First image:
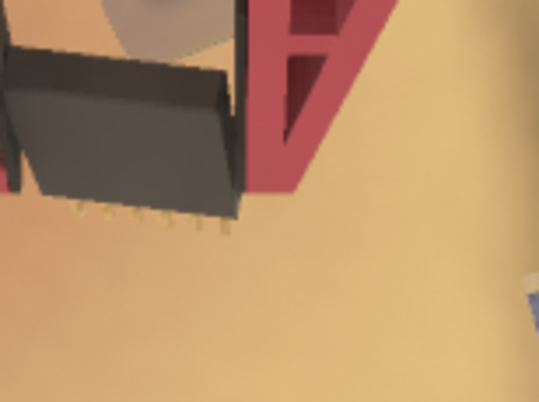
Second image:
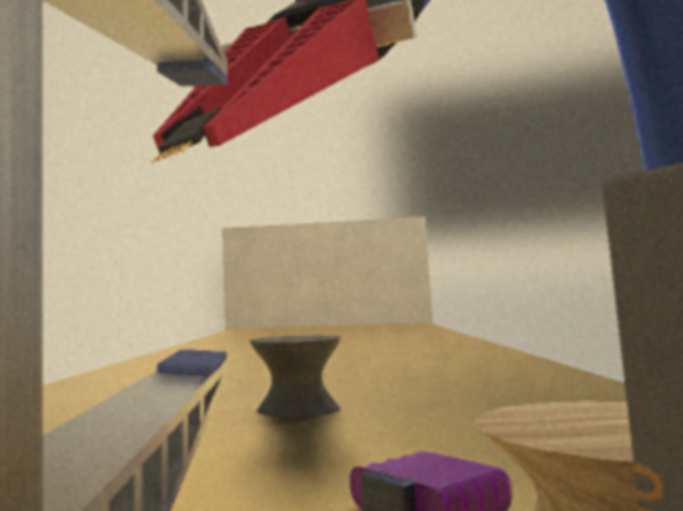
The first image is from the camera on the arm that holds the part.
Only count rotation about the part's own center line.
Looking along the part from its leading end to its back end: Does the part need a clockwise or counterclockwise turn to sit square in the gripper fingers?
Clockwise
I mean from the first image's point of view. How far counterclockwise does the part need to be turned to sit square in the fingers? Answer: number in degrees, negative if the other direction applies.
8.8
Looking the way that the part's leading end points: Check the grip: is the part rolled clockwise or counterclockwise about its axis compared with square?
Clockwise
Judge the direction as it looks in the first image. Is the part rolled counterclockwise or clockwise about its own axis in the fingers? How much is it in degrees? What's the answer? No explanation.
Clockwise, 8.8°
